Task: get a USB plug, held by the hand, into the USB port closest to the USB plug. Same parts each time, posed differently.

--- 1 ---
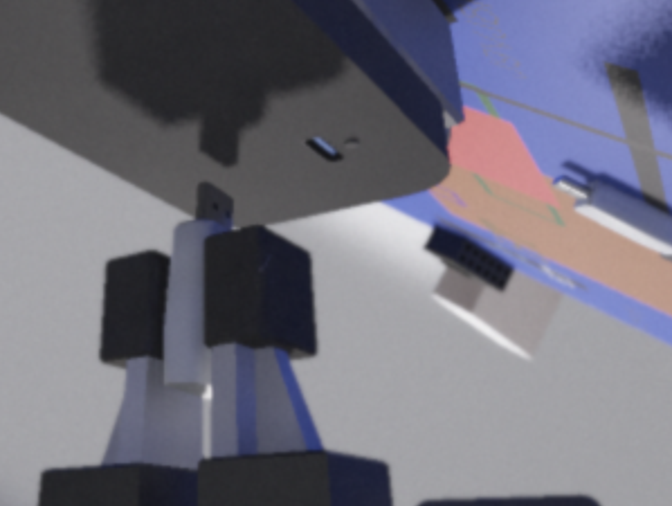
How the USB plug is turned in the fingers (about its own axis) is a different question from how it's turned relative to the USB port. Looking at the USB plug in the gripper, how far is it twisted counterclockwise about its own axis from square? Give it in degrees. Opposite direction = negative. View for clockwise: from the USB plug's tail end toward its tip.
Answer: -2
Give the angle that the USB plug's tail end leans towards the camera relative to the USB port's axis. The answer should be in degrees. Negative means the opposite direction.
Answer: 0
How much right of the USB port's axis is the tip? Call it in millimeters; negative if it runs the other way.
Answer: -16.2
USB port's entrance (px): [324, 149]

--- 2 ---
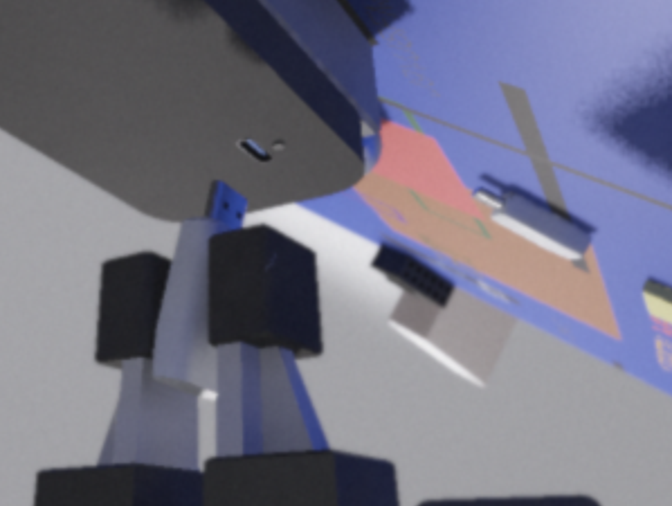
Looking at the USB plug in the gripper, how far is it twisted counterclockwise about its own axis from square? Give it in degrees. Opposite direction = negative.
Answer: 0
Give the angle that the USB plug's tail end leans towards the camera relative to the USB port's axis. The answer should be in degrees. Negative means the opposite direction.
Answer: -3
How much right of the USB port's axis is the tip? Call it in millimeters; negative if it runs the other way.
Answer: -4.2
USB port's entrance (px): [256, 151]

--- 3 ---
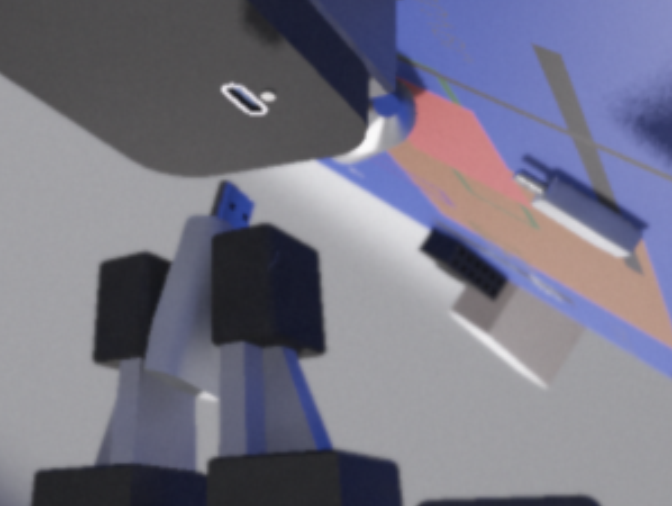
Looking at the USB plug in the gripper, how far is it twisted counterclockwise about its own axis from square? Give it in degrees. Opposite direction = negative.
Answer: -1
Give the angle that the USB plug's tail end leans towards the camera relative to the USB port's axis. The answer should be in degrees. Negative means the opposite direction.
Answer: 0
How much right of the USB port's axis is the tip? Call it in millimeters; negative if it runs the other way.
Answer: +0.7
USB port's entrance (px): [244, 99]
